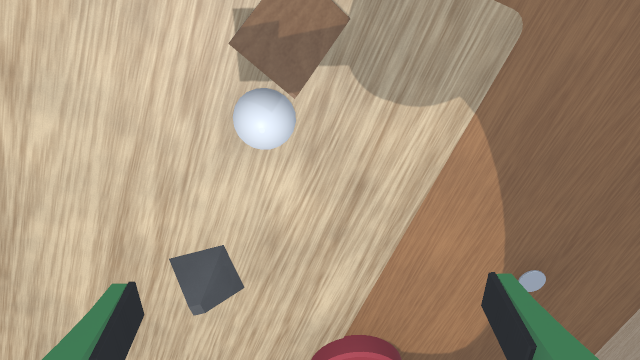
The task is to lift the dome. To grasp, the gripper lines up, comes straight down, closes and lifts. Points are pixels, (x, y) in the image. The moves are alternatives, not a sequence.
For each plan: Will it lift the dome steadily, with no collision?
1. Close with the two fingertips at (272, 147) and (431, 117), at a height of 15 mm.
No.
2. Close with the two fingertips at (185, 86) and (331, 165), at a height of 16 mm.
No.
